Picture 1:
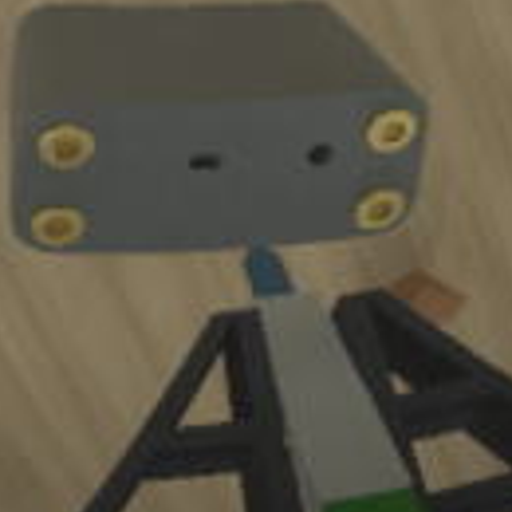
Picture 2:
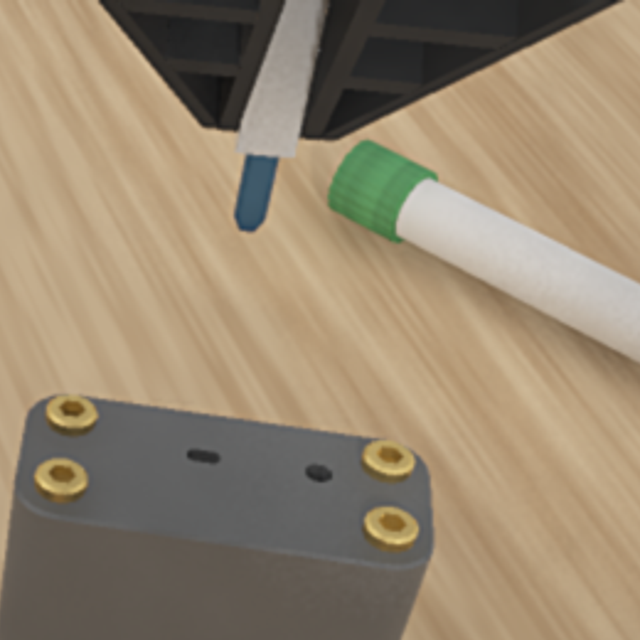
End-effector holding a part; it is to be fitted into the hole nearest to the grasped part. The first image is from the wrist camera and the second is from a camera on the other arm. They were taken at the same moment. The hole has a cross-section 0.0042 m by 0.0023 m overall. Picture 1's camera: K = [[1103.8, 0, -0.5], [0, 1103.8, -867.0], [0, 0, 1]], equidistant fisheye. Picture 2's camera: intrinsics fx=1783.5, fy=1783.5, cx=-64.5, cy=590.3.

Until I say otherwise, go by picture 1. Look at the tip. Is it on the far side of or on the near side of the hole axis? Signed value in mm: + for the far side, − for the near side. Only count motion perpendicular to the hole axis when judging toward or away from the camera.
-4.1

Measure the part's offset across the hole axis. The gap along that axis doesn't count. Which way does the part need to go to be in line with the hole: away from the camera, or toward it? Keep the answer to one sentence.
It needs to go away from the camera.

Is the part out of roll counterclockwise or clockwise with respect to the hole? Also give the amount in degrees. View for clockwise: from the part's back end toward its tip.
4° counterclockwise

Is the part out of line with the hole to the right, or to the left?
right

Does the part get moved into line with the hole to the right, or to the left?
left

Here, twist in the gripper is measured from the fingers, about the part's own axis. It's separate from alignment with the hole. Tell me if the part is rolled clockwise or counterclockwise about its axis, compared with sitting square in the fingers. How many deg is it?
0°
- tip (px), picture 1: (257, 251)
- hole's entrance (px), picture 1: (205, 162)
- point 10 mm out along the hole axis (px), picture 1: (220, 198)
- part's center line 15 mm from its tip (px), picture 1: (291, 333)
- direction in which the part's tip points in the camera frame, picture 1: [0.02, 0.41, 0.91]
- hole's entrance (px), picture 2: (203, 456)
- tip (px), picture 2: (247, 229)
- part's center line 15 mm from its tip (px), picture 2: (271, 111)
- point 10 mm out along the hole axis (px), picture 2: (218, 392)
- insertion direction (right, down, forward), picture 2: [-0.06, 0.70, 0.71]
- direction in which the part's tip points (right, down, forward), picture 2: [-0.05, 0.68, 0.73]
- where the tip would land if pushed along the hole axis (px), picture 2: (202, 433)
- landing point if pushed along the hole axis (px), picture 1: (206, 134)

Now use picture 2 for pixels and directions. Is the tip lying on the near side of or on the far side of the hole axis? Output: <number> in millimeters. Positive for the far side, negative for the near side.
+4.2
